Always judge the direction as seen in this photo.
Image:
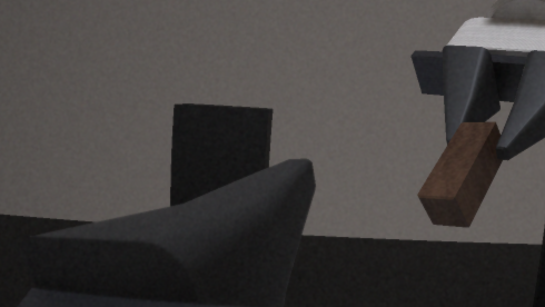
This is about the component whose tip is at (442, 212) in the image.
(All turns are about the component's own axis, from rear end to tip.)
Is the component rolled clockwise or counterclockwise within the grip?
counterclockwise
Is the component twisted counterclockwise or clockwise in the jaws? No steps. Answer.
counterclockwise
